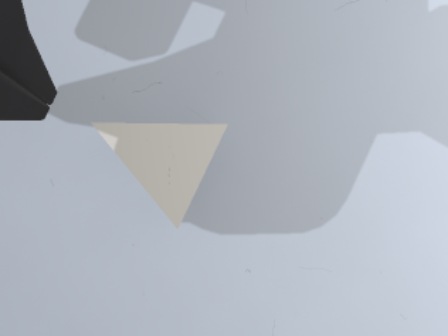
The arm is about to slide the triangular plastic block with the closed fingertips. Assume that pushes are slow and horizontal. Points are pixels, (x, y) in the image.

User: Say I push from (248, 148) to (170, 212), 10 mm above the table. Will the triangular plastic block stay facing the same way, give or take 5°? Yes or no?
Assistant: No
